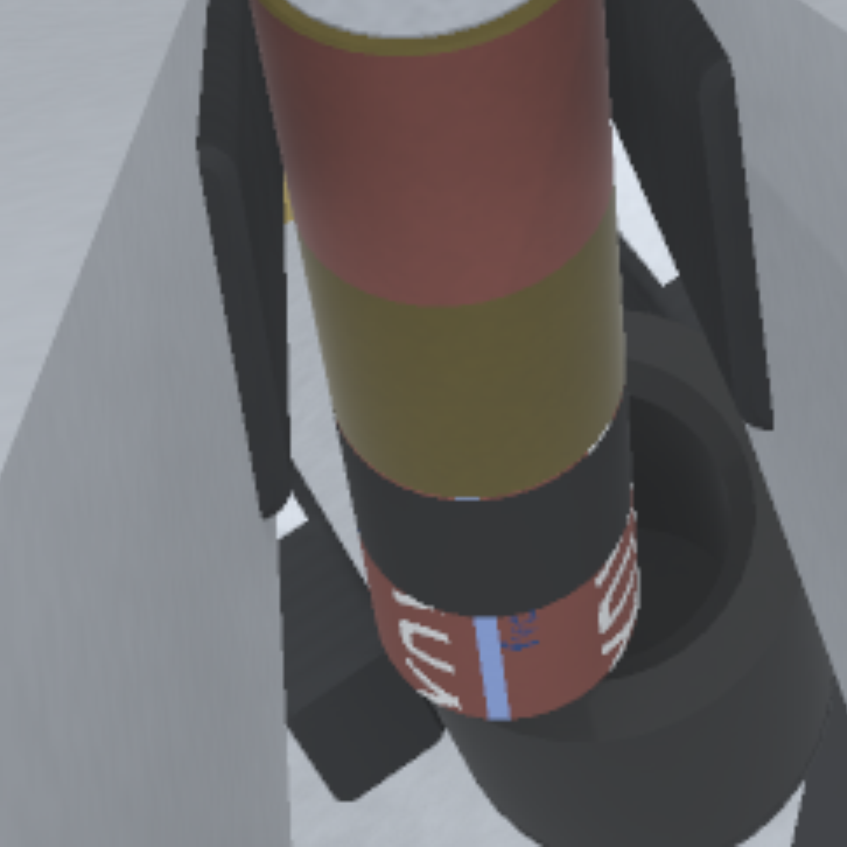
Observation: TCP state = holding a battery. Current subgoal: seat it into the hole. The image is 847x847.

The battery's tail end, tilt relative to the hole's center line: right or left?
Right

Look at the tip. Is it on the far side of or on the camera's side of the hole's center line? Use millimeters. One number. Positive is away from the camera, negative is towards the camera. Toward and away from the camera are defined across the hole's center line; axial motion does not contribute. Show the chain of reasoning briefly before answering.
Tip at (506, 596), hole at (587, 511)
Gap along the axis ≈ 1.4 mm
Pushed straight in, it lands at (510, 605)
Its miss has a component of 58.0 px towards the camera
Scale that way ≈ 17.59 px/mm
Offset = 58.0 / 17.59 = 3.3 mm
Answer: -3.3

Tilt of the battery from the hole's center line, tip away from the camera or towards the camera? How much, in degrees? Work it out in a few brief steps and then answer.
If it were straight, the battery would be seen about 23° from end-on
It's seen about 31° from end-on
Its tail end leans 31 - 23 = 8° away from the camera, so its tip points towards the camera
Answer: 8 degrees towards

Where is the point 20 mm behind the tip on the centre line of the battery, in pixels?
(477, 373)

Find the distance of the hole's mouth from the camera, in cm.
12.8 cm

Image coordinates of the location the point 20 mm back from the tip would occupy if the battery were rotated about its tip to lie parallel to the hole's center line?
(438, 437)

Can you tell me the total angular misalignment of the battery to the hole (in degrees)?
11
